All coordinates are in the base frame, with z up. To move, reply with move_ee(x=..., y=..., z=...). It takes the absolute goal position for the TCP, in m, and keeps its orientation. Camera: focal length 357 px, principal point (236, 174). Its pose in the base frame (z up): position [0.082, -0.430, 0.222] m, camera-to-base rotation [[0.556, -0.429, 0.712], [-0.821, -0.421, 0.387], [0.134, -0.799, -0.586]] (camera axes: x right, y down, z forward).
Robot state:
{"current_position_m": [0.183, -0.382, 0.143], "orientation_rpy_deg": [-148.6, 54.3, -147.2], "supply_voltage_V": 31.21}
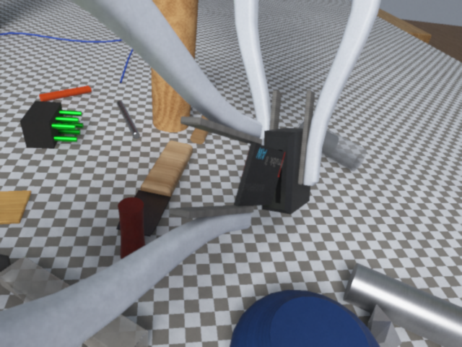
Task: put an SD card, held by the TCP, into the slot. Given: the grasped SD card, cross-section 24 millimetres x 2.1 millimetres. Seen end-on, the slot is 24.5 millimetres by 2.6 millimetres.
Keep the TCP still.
move_ee(x=0.183, y=-0.382, z=0.143)
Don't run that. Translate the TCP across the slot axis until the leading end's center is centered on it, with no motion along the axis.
move_ee(x=0.183, y=-0.382, z=0.143)
